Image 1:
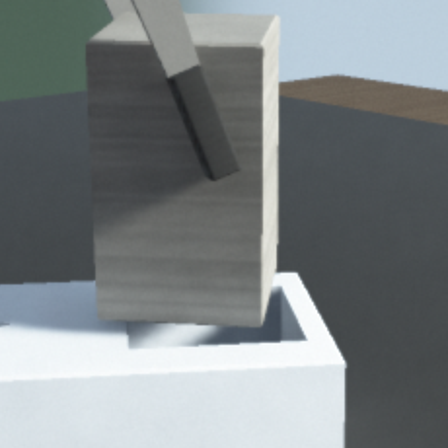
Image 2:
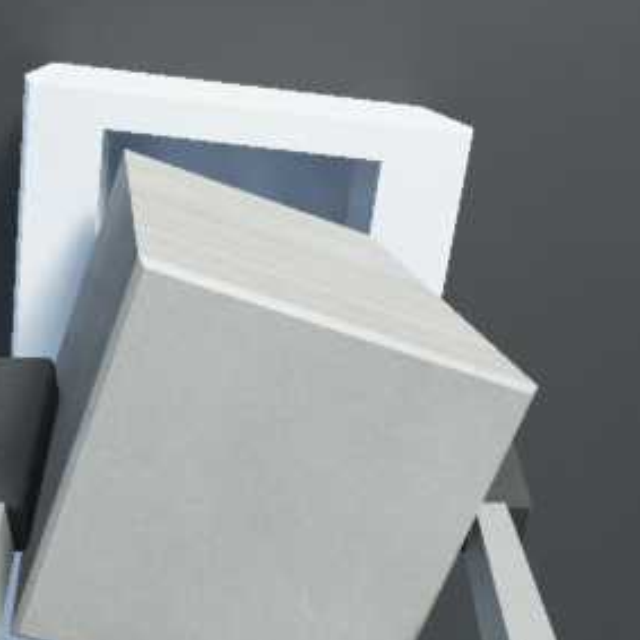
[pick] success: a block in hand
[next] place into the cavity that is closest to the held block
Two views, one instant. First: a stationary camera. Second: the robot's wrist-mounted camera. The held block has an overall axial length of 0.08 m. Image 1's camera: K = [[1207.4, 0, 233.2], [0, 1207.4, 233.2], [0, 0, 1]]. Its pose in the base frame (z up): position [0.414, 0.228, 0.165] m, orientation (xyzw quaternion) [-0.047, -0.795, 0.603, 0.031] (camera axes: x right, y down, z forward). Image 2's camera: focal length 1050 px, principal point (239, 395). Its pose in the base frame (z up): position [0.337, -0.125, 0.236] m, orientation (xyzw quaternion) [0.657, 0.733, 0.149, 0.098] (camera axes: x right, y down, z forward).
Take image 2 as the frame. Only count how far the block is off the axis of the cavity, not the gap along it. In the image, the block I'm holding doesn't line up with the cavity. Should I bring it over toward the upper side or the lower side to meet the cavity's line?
upper
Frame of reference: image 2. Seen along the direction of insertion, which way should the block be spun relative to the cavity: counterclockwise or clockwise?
It should be spun counterclockwise.
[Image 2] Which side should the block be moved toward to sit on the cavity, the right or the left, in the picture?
right
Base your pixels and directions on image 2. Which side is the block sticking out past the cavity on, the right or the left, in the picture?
left
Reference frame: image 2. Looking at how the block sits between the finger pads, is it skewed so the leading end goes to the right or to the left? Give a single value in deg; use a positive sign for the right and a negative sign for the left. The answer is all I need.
-7
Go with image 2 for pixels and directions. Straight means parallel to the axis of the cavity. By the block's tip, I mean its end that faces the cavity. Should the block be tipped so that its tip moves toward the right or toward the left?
Its tip should move toward the right.
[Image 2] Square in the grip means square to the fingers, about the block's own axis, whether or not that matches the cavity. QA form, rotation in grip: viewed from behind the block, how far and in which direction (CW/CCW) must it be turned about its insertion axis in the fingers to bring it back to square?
20° CCW
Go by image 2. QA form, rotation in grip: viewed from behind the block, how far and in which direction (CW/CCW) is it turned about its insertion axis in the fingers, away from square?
20° CW
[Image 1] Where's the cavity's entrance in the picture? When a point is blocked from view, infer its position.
(210, 315)
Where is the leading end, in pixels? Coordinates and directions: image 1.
(191, 293)
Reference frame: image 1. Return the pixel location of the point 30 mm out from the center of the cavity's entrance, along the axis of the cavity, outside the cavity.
(209, 218)
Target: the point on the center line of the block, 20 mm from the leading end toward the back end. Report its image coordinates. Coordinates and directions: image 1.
(190, 230)
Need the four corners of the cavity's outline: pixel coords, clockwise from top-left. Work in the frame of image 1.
(123, 292), (281, 285), (308, 341), (128, 349)
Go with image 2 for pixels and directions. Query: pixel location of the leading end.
(206, 314)
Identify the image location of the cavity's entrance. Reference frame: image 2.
(228, 281)
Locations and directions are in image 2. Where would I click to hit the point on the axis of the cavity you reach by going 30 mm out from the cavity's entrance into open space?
(235, 327)
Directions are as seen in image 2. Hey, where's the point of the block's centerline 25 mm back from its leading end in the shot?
(220, 358)
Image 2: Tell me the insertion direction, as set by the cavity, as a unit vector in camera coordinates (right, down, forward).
[-0.05, -0.35, 0.94]
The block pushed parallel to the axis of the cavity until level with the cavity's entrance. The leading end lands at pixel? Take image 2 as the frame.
(206, 306)
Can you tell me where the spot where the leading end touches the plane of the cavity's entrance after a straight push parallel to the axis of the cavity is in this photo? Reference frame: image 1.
(192, 312)
